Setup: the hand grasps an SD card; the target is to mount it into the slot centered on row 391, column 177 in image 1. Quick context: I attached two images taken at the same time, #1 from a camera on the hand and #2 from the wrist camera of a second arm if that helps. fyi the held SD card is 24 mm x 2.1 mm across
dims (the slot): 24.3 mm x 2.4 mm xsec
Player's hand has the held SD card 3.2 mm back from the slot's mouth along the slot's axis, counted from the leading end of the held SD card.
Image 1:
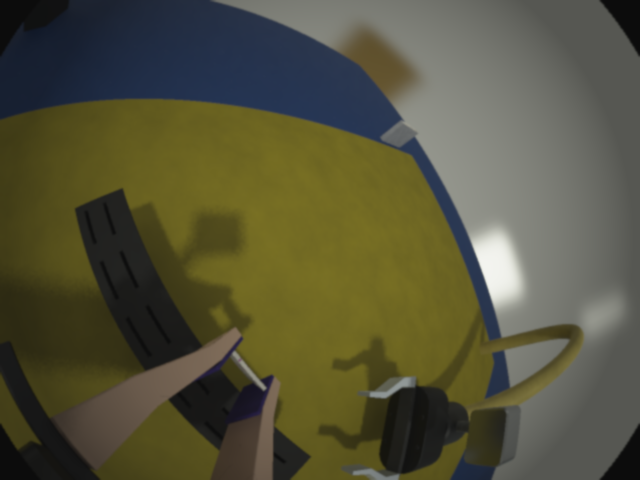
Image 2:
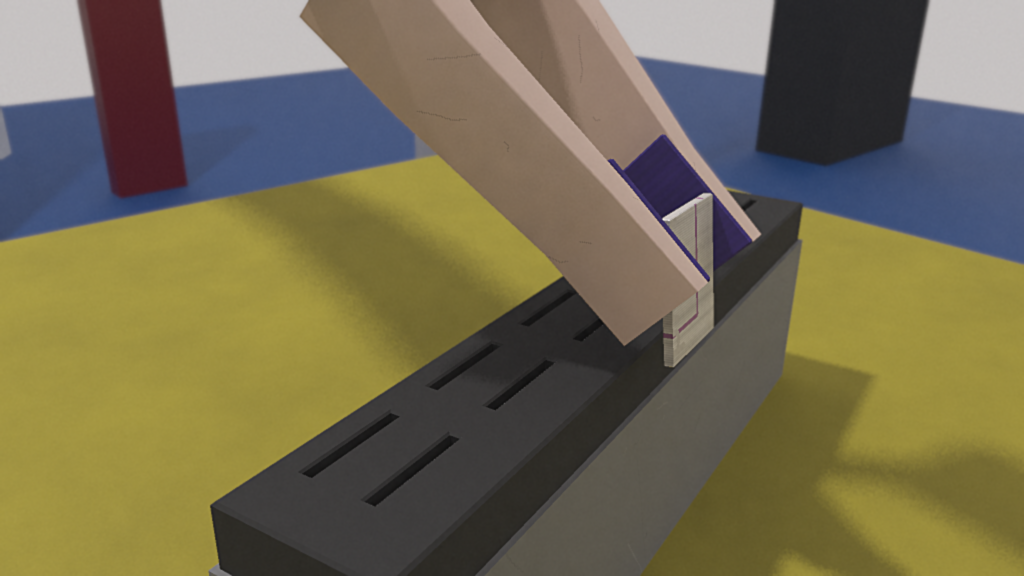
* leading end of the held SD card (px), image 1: x=236, y=362
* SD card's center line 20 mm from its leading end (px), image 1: x=243, y=367
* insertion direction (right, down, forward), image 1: [-0.60, 0.39, 0.70]
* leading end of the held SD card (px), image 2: x=690, y=346
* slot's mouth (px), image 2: x=548, y=307
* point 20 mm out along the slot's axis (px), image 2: x=551, y=232
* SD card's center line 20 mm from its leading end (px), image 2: x=688, y=260
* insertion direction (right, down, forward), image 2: [-0.01, 0.92, 0.39]
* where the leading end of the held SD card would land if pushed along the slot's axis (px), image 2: x=688, y=359
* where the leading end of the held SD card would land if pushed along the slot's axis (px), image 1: x=235, y=362
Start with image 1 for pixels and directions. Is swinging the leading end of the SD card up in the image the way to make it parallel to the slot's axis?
no
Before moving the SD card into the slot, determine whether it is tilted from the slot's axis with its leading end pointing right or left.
right
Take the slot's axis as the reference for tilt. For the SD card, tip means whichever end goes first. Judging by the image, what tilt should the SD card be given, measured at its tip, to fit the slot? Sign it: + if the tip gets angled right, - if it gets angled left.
-6.1°
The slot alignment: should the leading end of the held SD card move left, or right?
left
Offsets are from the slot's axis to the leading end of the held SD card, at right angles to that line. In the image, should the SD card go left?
Yes
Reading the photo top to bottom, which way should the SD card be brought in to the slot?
Toward the bottom
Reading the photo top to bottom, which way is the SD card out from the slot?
Toward the top
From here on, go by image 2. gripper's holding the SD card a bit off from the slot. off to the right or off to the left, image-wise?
to the right
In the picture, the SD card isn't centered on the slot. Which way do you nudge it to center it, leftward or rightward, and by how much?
Leftward, 33.7 mm
